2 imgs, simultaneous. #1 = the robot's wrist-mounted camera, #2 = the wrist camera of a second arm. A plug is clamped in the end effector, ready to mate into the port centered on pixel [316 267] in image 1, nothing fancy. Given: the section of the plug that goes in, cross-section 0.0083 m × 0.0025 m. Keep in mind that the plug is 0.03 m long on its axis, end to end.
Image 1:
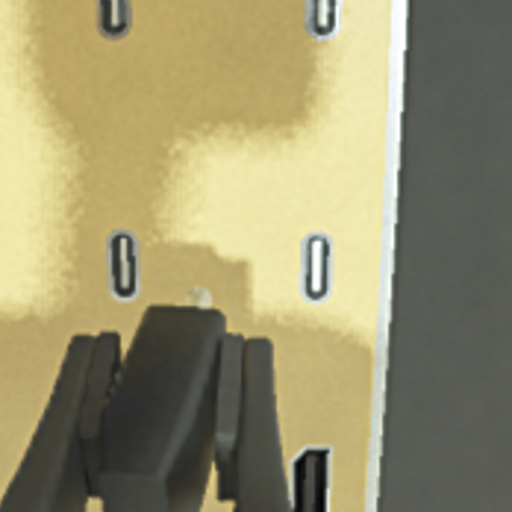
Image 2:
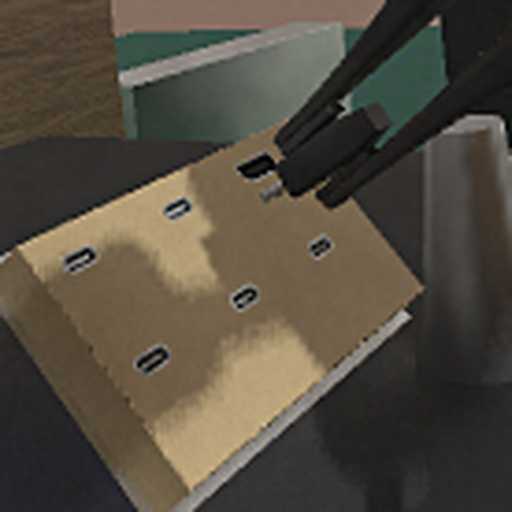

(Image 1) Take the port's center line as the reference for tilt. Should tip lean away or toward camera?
away
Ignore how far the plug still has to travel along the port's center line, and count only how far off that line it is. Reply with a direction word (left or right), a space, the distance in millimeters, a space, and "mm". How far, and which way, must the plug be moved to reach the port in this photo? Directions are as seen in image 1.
right 12.9 mm
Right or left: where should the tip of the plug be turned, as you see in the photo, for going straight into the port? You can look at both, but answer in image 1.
left
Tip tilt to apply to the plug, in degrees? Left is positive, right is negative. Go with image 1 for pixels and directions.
+6°
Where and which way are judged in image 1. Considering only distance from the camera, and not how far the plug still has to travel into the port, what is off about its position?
It is too close to the camera
